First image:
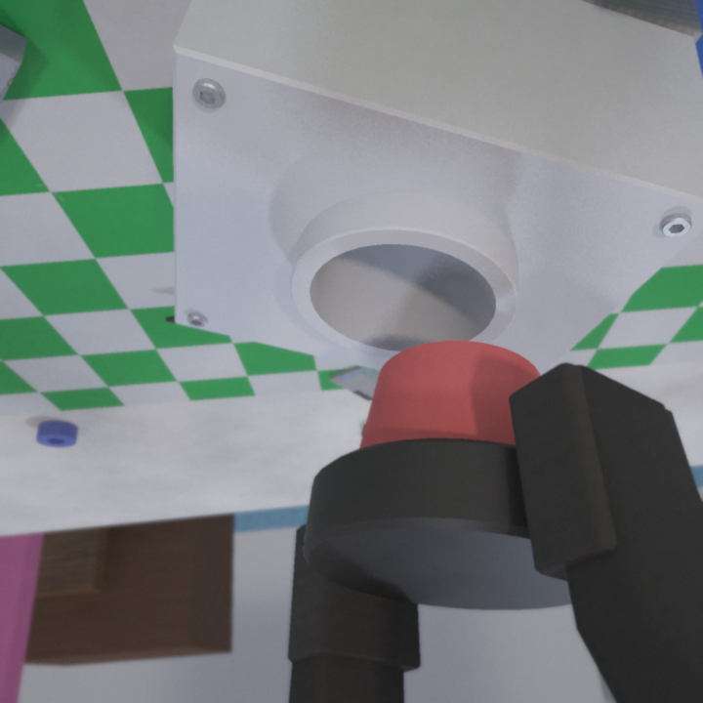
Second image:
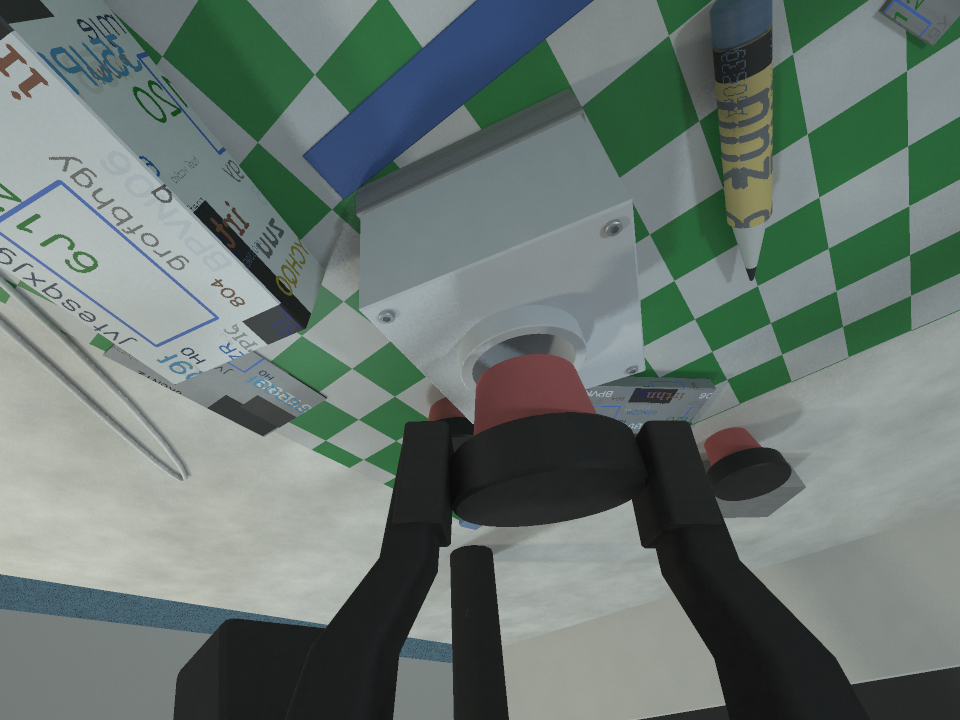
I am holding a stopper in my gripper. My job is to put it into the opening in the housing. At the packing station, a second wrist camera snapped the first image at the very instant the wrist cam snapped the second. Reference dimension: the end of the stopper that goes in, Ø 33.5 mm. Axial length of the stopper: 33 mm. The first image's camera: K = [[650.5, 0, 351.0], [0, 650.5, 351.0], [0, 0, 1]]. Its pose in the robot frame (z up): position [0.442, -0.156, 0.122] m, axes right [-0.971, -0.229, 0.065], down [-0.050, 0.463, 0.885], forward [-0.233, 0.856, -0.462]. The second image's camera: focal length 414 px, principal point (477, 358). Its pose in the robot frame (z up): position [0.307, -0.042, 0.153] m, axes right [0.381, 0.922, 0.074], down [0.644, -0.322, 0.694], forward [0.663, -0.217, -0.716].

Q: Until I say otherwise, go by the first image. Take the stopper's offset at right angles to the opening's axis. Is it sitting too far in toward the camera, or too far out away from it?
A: Too far out away from it
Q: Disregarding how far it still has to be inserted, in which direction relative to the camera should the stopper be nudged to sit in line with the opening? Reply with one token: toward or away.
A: toward
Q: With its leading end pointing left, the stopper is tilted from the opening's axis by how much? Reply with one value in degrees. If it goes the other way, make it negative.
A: +1
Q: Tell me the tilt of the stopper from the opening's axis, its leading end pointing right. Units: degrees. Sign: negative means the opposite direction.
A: -1
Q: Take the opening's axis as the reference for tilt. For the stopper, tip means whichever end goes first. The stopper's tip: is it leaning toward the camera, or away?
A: away
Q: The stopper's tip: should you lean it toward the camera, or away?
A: toward
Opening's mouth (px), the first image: (401, 304)
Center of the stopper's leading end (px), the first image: (458, 385)
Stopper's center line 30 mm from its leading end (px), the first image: (454, 553)
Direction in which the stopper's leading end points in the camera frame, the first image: [0.11, -0.84, 0.53]
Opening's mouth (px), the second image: (524, 367)
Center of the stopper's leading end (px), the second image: (526, 383)
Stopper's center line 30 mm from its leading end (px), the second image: (546, 488)
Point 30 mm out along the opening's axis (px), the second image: (546, 452)
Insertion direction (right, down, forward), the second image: [-0.15, -0.81, 0.57]
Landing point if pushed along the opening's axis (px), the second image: (516, 346)
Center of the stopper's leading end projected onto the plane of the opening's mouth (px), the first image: (461, 322)
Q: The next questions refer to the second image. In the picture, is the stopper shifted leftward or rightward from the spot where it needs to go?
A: It's shifted leftward.
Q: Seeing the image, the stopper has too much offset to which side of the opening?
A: The left
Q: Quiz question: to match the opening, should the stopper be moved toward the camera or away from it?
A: Away from it
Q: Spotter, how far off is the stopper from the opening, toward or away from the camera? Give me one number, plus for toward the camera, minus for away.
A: +12.4 mm
